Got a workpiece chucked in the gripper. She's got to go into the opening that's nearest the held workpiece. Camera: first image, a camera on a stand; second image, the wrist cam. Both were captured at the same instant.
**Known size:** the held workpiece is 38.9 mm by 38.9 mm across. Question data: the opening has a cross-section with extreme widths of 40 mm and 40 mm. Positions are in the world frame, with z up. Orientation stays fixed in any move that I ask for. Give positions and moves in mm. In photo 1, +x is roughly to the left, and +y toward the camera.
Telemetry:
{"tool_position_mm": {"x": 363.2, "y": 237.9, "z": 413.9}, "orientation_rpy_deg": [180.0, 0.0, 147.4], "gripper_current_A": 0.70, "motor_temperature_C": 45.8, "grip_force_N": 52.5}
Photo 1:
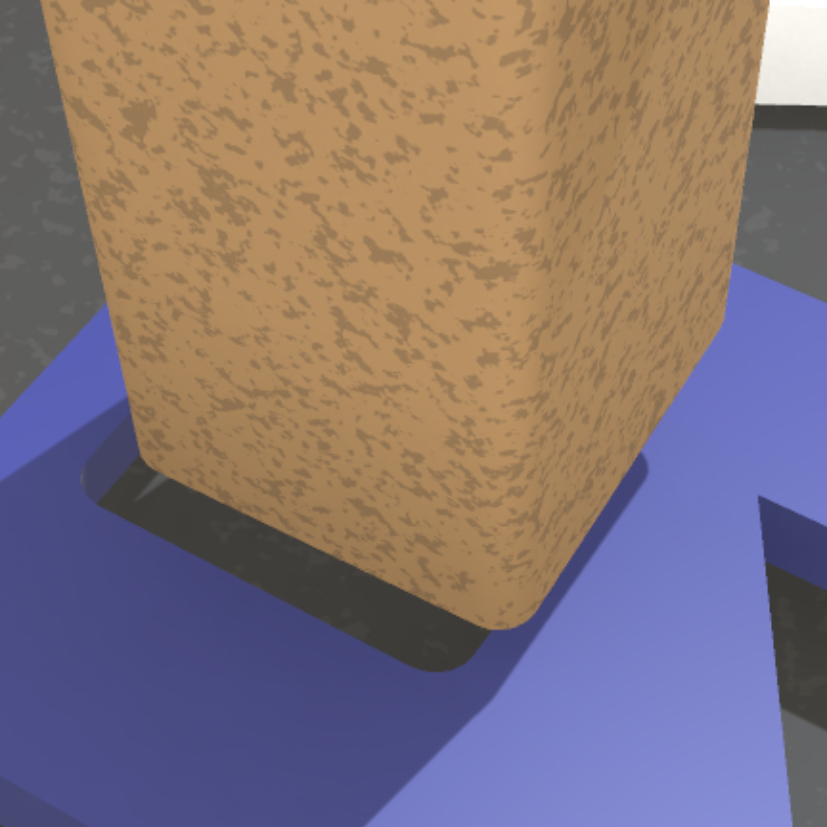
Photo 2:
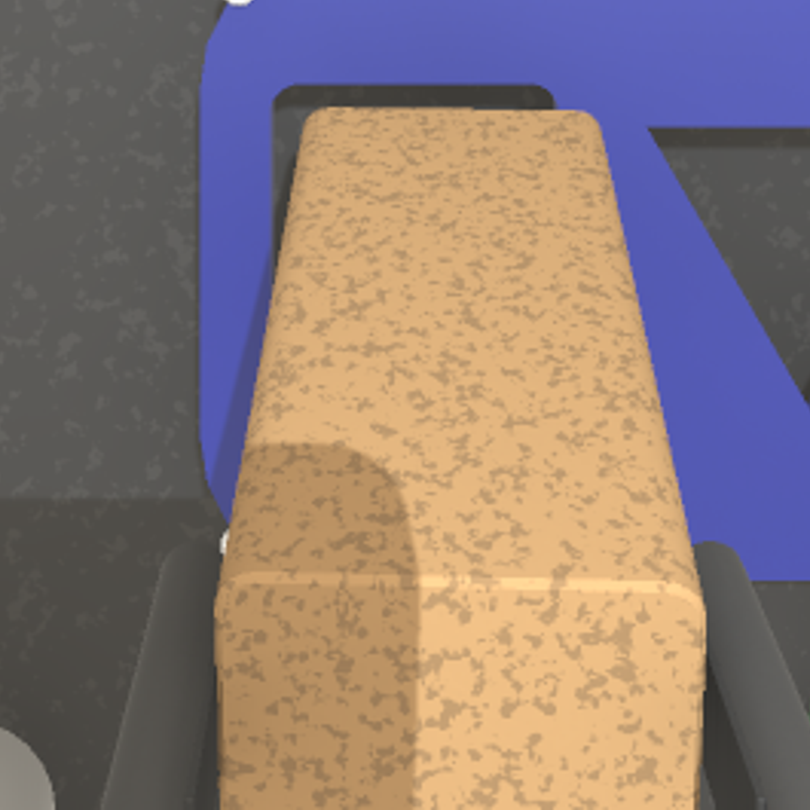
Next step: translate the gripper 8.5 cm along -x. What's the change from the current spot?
{"x": -85.0, "y": 0.0, "z": 0.0}

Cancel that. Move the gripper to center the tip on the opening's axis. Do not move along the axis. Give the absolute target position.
{"x": 367.7, "y": 236.3, "z": 413.9}
